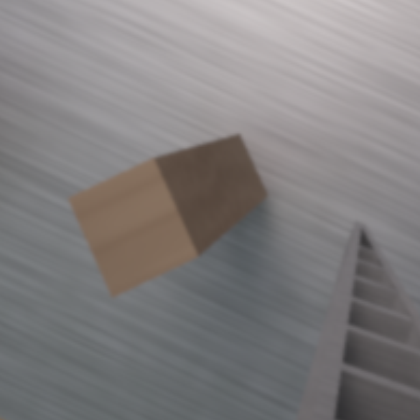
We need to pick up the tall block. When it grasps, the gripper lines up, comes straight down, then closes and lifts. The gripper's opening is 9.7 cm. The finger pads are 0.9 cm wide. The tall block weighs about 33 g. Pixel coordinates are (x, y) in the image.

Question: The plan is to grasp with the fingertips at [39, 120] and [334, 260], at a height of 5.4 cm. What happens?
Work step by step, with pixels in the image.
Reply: Way in: clear.
The fingers overlap it by 4.3 cm from their tips.
Width at the pads: 3.3 cm
Once gripped, the pads press on it head-on.
Weight: about 33 g
Center of mass: [190, 196], 0.2 cm horizontally from the middle of where it's gripped
The pads can hold that.
Answer: It's held firmly, and lifts cleanly.
